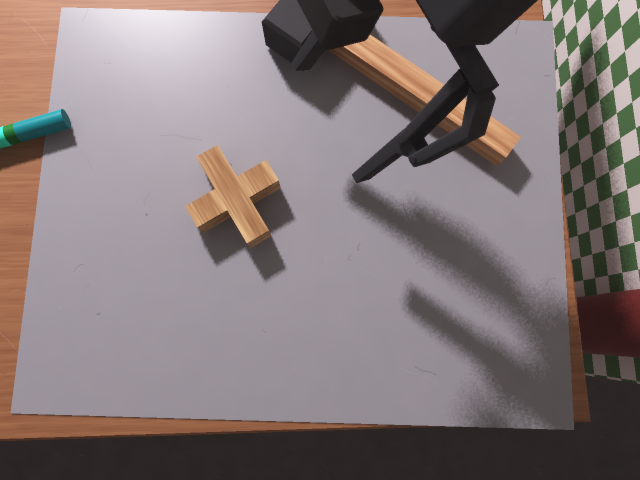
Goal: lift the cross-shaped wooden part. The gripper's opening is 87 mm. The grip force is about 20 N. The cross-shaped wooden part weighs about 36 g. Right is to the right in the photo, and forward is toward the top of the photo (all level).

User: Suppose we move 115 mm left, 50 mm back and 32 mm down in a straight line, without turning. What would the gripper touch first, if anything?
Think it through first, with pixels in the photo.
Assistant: Path of the gripper's tip: (330, 120) to (178, 198)
Height above the table: 66 mm to 34 mm
Nothing is in the way.
Answer: Nothing
